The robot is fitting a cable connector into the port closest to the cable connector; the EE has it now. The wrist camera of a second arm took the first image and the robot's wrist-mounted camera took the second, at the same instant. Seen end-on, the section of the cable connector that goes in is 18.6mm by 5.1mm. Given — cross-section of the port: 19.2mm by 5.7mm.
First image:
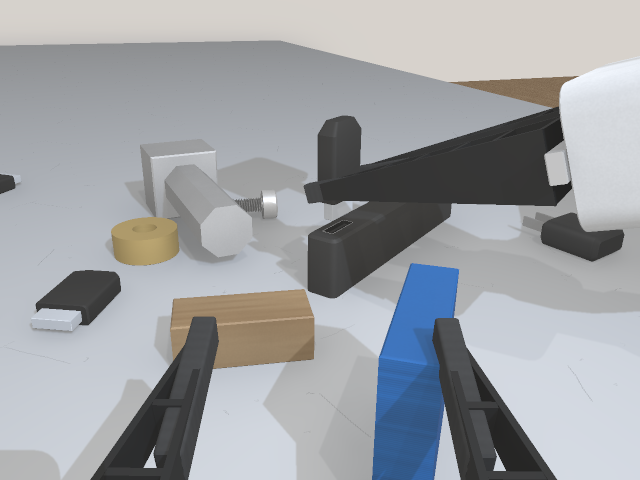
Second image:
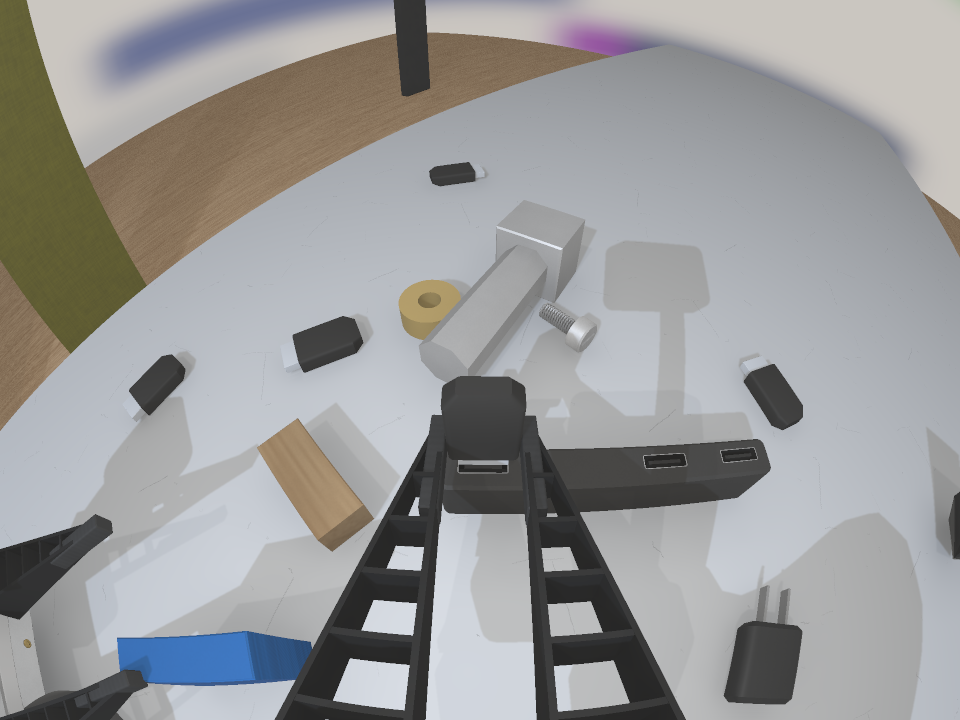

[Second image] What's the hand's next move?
It's lined up and straight, so guide it straight in.
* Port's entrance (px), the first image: (338, 226)
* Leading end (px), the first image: (338, 214)
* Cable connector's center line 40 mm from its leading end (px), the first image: (340, 135)
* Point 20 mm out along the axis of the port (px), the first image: (338, 188)
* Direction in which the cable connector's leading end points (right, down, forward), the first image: [-0.01, 0.92, 0.39]
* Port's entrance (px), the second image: (483, 466)
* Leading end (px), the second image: (483, 458)
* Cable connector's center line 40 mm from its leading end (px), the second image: (483, 401)
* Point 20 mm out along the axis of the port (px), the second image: (483, 442)
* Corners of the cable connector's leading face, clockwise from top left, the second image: (459, 452), (507, 452), (508, 465), (458, 464)
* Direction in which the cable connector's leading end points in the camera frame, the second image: [0.01, 0.63, 0.78]
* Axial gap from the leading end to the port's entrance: 6.4 mm
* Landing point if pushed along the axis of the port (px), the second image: (483, 465)
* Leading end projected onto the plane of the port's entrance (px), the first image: (338, 226)
